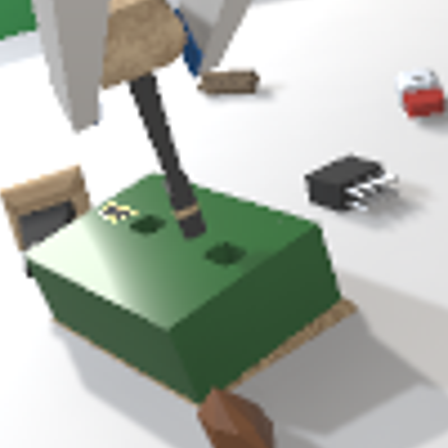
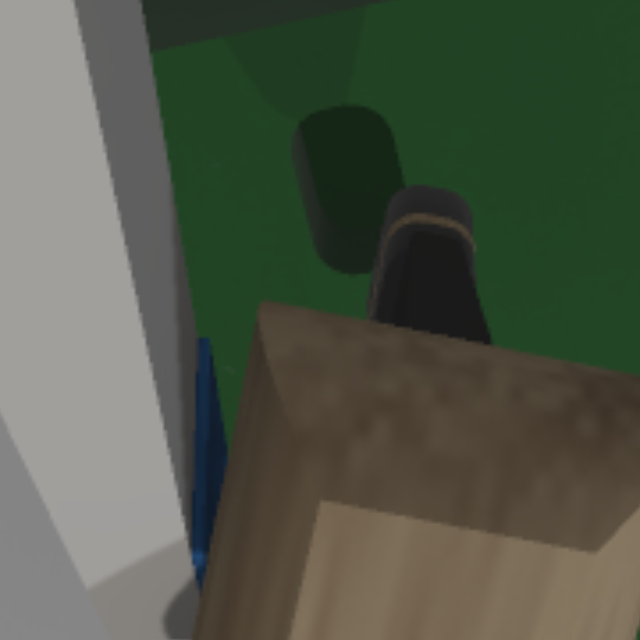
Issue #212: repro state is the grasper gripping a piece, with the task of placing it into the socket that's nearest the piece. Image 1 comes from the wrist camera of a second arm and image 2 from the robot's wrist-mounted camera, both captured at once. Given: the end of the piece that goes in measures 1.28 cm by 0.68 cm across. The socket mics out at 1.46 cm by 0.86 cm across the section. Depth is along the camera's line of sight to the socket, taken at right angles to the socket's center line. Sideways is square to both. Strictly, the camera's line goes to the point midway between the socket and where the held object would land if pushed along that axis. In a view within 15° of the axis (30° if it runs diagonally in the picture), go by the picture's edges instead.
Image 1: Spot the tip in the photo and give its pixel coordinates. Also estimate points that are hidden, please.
[193, 228]
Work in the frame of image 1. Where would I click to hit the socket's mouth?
[225, 254]
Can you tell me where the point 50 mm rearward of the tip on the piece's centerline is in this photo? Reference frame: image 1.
[134, 60]
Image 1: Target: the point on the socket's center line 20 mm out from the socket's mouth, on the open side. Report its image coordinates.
[202, 191]
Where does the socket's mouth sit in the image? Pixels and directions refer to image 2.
[353, 191]
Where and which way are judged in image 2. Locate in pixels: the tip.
[419, 259]
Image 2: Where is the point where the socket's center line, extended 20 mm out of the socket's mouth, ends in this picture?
[347, 280]
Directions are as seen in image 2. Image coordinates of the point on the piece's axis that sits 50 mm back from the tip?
[420, 549]
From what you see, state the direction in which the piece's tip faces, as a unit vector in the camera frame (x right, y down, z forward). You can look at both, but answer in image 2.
[-0.01, -0.49, 0.87]
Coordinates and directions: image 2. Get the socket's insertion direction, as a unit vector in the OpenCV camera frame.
[-0.01, -0.49, 0.87]
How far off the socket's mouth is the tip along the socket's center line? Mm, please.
10.7 mm
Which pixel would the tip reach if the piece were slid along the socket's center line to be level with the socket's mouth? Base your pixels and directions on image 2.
[418, 212]
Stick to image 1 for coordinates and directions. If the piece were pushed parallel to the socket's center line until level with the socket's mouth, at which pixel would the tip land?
[205, 261]
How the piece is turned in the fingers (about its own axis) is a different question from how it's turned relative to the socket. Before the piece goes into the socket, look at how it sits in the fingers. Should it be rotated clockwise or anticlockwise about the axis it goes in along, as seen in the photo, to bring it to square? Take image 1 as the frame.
It should be rotated anticlockwise.
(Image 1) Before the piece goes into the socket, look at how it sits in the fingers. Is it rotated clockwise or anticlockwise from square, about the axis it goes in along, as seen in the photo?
It's rotated clockwise from square.
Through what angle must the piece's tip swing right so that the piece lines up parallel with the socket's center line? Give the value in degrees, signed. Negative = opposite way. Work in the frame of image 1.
0
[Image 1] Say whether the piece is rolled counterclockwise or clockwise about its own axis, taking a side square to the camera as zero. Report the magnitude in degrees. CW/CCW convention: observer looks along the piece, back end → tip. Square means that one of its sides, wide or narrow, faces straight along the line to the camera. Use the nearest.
Hard to tell from this view: somewhere between 34 degrees clockwise and 11 degrees counterclockwise. A closer look or another angle would help.
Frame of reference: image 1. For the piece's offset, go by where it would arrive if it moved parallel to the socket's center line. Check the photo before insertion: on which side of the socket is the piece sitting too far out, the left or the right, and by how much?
The left, 5.7 mm
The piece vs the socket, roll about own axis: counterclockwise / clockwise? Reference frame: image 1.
Clockwise
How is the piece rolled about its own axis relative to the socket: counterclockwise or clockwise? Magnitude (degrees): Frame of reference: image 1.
Clockwise, 25 degrees
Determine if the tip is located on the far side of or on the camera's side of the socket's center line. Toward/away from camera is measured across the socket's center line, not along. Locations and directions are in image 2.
Far side
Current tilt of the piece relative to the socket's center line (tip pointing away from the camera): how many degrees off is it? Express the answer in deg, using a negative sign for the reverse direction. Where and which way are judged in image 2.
0
